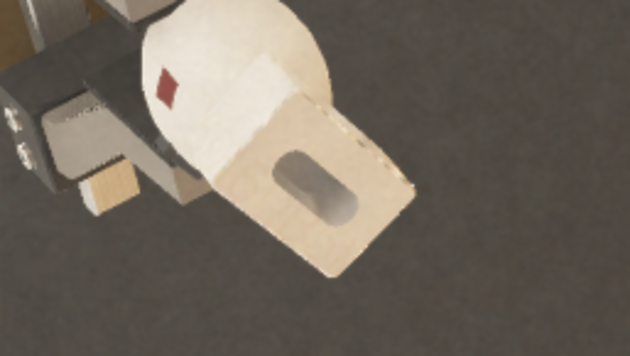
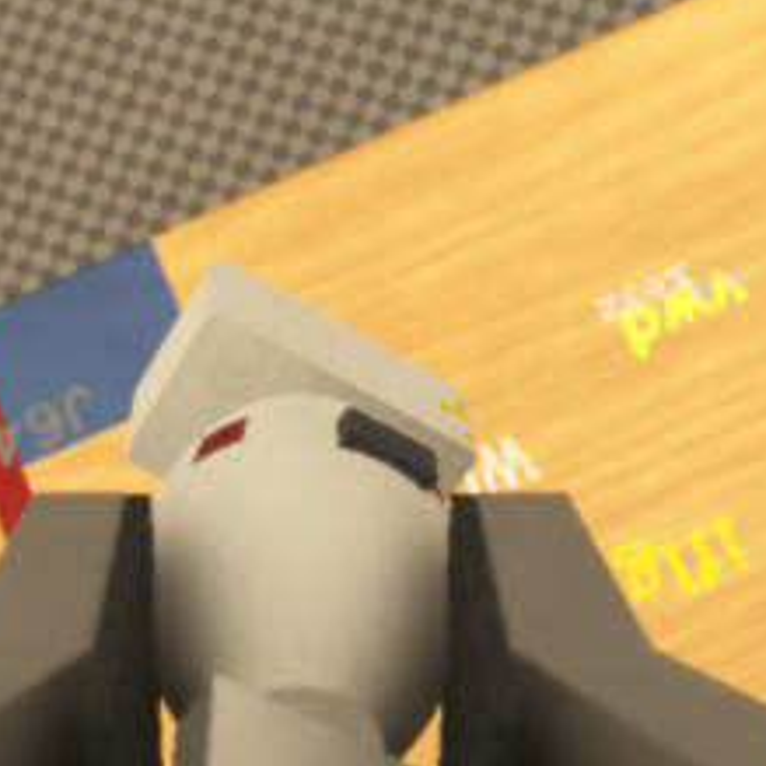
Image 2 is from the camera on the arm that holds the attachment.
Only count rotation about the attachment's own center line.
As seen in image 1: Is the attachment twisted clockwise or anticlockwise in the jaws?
Anticlockwise

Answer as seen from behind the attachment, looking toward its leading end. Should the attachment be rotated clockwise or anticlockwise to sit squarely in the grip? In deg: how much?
Anticlockwise, 30.7°

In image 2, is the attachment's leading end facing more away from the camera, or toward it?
Away

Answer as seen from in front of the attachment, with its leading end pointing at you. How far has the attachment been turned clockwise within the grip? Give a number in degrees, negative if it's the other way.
-30.7
